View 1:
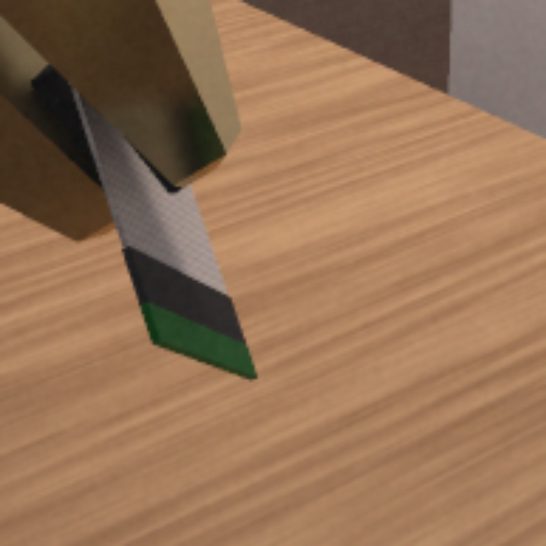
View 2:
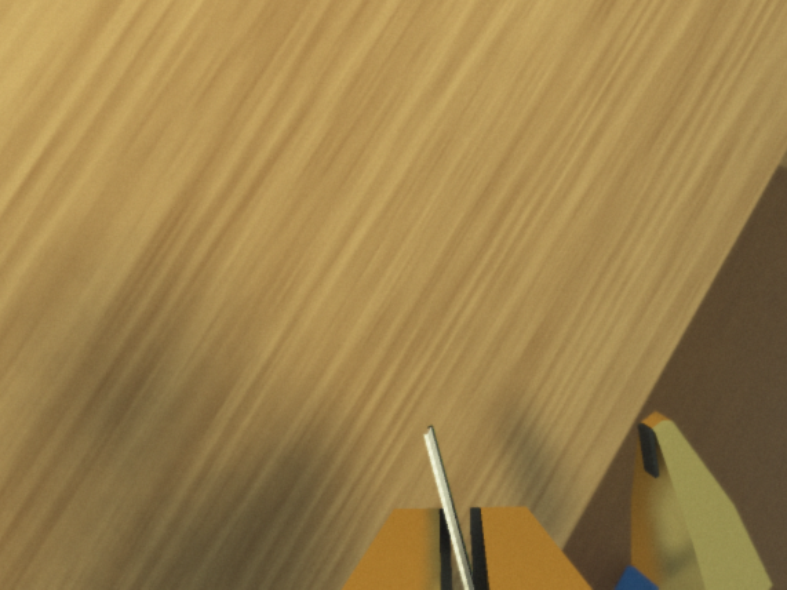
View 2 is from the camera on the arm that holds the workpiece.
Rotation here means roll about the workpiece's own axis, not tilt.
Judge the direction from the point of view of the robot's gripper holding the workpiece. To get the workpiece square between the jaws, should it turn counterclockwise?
no
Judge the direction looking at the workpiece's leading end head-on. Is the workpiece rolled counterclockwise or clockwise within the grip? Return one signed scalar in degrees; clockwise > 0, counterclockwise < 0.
14.8
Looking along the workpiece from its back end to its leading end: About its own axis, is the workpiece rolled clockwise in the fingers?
no
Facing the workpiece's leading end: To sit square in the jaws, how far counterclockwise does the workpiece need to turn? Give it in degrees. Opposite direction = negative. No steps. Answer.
14.8
